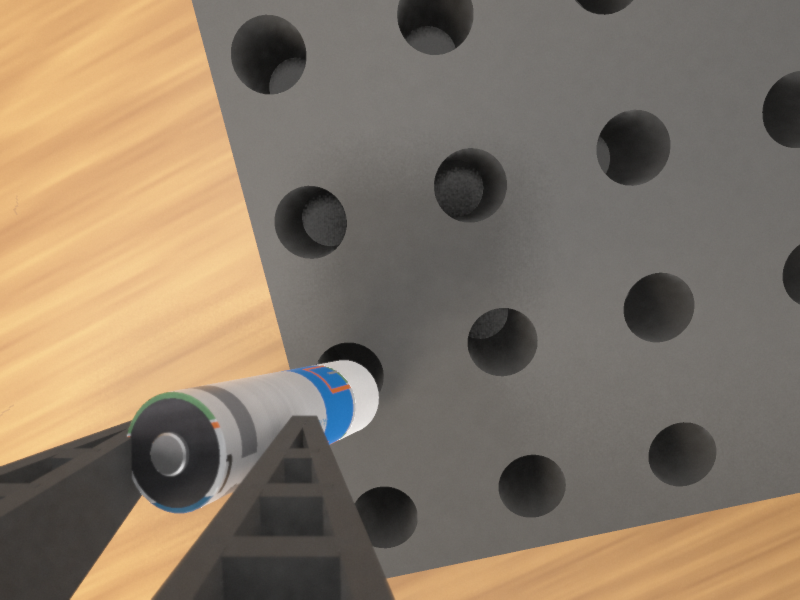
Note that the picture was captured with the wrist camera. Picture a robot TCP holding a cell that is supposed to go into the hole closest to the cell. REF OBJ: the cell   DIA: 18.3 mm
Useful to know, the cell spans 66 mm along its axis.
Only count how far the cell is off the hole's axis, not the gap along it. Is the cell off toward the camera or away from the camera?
away from the camera
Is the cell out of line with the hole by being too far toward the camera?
No
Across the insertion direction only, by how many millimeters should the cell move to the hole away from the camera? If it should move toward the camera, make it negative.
-2.1 mm
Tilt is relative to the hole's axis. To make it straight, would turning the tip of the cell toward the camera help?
Yes
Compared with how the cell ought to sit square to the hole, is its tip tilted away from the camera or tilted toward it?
Away from the camera
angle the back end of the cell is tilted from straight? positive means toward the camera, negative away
+5°
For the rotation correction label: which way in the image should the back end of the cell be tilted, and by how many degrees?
Right, 21°
